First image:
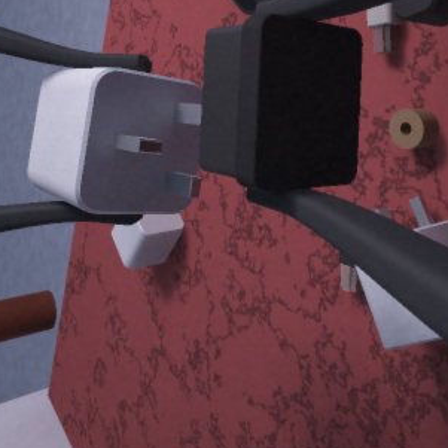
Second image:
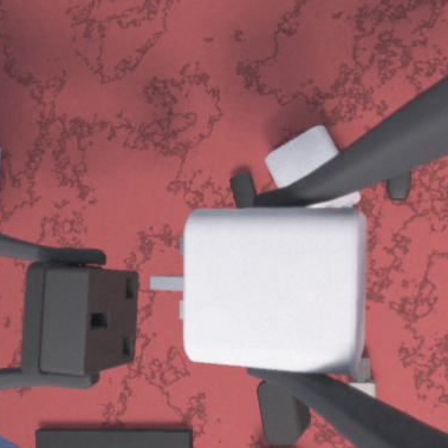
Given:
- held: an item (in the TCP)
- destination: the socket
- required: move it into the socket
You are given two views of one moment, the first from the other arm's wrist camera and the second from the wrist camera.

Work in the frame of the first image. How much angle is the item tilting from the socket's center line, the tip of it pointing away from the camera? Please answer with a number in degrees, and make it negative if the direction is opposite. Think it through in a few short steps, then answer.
Tip at x=173, y=148
50 mm back along its center line: x=102, y=135
If it were straight, that would be at x=102, y=135
The difference has a component of 0.0 px toward the camera
At about 2.63 px/mm, that's 0.0 / 2.63 = 0.0 mm
Its back end leans asin(0.0 / 50) = 0° that way
=> 0
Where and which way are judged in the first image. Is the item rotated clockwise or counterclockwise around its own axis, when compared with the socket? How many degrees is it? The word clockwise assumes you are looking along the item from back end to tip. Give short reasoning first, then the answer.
Across its tip, its midline runs from x=166, y=197 to x=180, y=100
Matched to the socket, that would run from x=171, y=197 to x=176, y=100
So it's rolled about 6° counterclockwise
=> Counterclockwise, 6°
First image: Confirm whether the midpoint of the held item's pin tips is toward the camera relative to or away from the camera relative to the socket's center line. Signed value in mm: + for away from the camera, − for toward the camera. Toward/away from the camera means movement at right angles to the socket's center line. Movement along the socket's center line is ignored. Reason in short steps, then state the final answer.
The first image: tip at x=173, y=148, socket at x=249, y=101
The second image: tip at x=167, y=279, socket at x=113, y=318
Let g be the gap along the axis, d the offset away from the first image's camera, and s the offset downward in the first image
s ≈ 15.5 mm
In the first image it looks 21.3 mm out along the axis: 0.62 g - 0.78 d + 0.07 s = 21.3
In the second image it looks 15.1 mm out along the axis: 0.82 g + 0.56 d - 0.11 s = 15.1
Solving: g = 24.8 mm, d = -6.2 mm
=> -6.2
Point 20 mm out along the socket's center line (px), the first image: x=207, y=99
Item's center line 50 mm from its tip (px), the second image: x=318, y=285
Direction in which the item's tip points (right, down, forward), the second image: [-0.96, -0.02, 0.28]
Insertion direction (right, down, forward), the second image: [-0.96, -0.02, 0.28]
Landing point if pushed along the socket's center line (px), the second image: x=102, y=277
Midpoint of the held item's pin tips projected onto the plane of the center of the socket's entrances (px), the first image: x=223, y=158
